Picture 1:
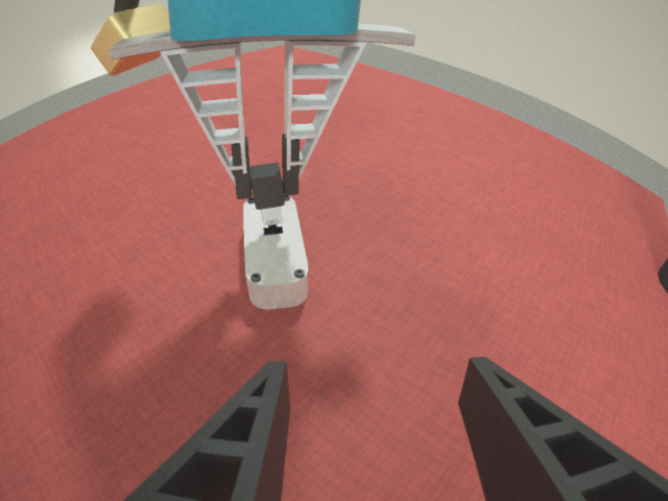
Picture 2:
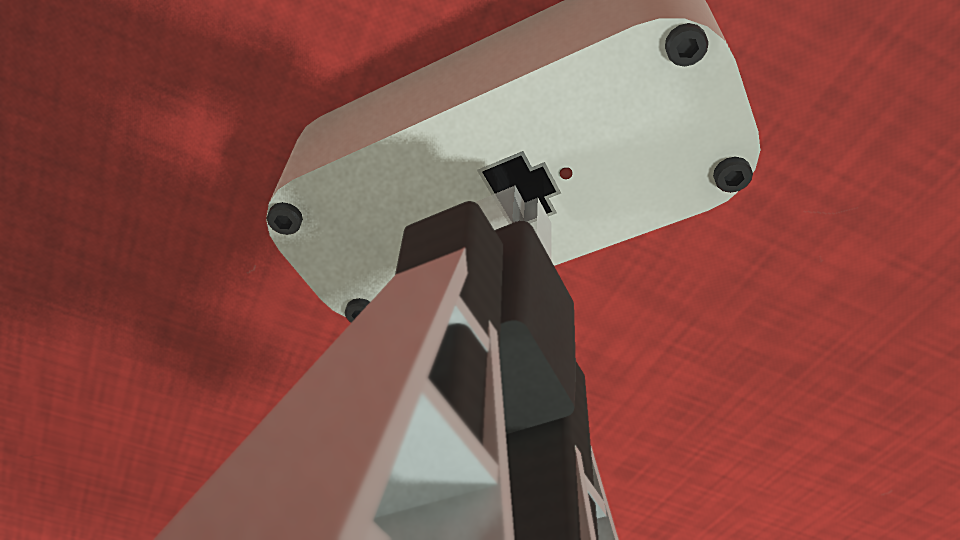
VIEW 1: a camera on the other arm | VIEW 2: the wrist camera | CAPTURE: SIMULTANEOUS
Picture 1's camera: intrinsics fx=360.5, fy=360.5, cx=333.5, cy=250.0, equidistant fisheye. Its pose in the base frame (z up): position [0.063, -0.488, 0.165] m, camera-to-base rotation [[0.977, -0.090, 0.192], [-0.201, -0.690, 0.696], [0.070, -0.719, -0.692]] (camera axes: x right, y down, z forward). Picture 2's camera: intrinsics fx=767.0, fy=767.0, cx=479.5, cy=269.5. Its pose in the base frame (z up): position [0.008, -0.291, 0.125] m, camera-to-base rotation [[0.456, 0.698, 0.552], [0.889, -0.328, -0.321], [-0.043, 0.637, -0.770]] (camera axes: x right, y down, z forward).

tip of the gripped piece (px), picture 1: (272, 221)
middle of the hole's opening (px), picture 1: (273, 230)
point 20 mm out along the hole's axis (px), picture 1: (271, 204)
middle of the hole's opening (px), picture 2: (517, 191)
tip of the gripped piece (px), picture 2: (512, 222)
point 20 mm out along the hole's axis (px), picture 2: (516, 270)
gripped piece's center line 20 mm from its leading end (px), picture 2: (505, 301)
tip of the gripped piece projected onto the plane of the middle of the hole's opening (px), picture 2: (512, 193)
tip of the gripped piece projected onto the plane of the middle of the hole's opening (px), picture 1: (273, 231)
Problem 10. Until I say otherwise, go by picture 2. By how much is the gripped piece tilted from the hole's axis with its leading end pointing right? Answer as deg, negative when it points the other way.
+2
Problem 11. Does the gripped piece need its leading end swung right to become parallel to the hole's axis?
no
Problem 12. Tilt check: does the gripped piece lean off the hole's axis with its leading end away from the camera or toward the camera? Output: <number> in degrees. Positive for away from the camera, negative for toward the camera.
+4
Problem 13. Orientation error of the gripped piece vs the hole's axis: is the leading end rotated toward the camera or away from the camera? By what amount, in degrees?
4° away
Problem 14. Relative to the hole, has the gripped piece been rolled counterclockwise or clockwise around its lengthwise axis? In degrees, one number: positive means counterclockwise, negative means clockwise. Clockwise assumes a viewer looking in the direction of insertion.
0
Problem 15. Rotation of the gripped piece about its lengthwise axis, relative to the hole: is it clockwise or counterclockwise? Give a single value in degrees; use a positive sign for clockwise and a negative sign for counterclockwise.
0
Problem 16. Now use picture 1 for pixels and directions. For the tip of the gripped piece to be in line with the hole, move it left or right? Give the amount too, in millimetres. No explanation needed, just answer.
0.0 mm
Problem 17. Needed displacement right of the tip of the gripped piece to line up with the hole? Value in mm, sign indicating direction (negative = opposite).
0.0
